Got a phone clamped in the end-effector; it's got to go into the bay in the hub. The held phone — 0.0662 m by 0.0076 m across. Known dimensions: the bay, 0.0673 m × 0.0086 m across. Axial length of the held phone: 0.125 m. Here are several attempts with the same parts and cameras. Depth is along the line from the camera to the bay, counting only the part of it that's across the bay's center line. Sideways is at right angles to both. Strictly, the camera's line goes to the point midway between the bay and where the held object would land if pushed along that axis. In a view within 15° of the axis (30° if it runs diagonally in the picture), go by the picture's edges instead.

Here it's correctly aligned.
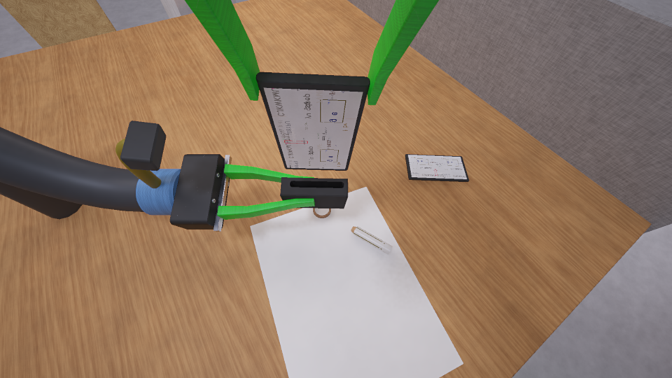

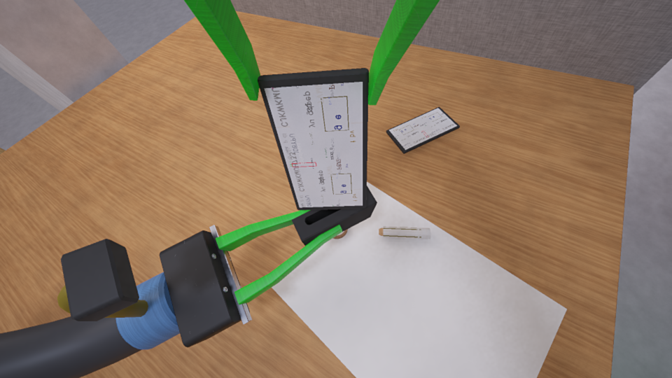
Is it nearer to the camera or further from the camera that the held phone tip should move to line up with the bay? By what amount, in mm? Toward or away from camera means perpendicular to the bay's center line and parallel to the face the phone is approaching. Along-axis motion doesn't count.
2.1 mm further

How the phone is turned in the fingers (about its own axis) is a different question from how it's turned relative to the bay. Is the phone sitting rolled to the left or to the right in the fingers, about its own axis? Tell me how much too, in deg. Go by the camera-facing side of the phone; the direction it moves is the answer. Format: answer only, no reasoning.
2 degrees left

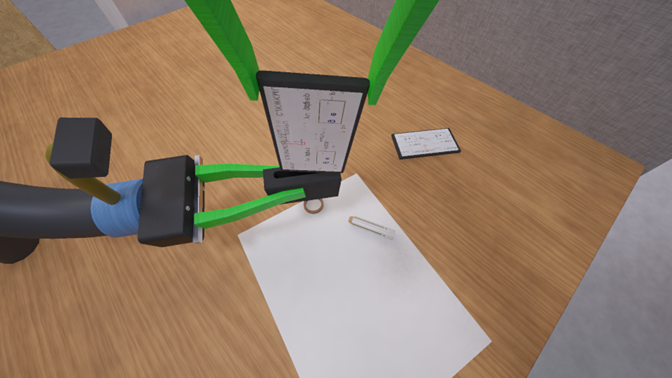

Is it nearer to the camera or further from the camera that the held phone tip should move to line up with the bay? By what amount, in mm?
4.3 mm further

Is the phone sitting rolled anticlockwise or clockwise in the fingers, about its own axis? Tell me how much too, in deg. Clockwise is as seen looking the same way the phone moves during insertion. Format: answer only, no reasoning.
0 degrees

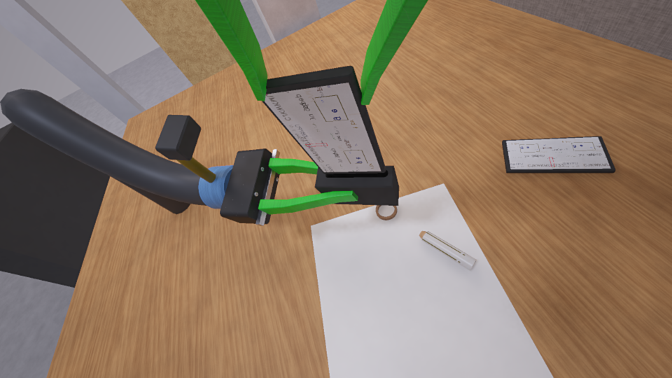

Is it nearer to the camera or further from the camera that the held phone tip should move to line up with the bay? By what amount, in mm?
0.2 mm nearer

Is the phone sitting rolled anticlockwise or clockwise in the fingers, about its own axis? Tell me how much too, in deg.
8 degrees clockwise

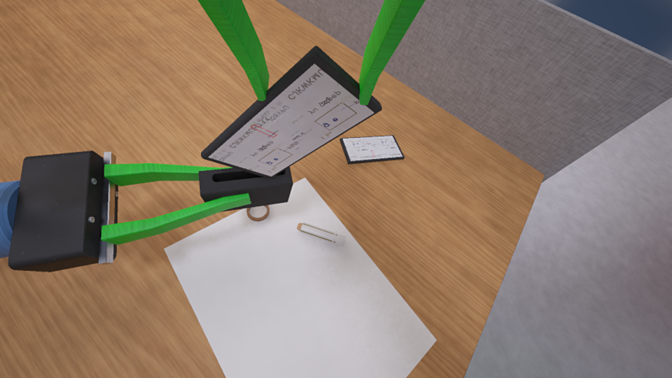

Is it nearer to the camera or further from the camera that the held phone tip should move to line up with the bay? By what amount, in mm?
1.0 mm further

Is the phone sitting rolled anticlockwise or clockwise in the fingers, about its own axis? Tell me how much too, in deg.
11 degrees anticlockwise

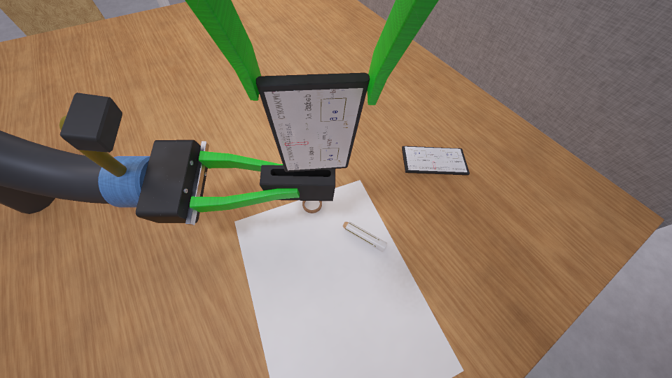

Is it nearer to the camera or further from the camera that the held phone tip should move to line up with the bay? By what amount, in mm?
3.7 mm further

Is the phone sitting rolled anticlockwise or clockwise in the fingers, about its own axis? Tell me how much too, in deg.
6 degrees anticlockwise
